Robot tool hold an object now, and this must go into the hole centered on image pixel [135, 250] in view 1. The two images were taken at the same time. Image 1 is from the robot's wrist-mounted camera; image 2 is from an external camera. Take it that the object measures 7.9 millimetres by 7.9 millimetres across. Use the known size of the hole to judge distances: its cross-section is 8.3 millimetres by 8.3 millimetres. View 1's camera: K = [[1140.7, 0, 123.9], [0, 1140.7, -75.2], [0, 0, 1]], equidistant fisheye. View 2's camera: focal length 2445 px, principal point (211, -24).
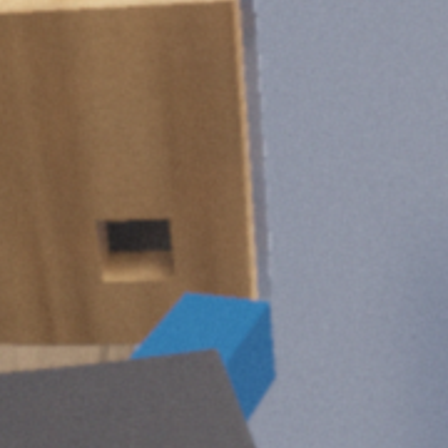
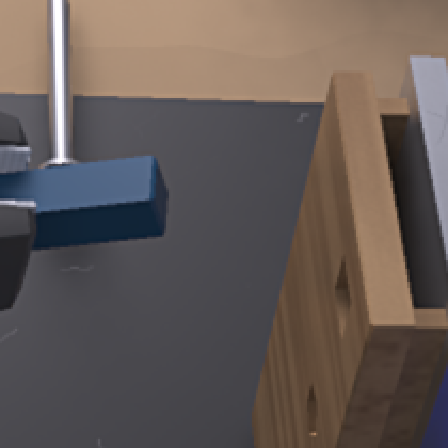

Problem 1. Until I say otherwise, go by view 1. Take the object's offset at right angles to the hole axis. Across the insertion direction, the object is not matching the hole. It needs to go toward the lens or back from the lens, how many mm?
Back from the lens, 10.0 mm.

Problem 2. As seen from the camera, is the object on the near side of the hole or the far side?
near

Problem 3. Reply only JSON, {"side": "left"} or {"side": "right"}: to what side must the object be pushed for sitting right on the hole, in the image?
{"side": "left"}

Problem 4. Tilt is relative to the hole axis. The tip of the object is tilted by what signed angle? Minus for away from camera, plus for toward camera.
-3°

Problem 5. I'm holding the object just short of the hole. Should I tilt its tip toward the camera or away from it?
Toward the camera.

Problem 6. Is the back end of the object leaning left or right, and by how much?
Left, 20°

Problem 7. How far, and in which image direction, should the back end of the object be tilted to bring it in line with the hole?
20° to the right

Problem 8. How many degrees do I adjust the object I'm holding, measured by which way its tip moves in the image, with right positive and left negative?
-20°
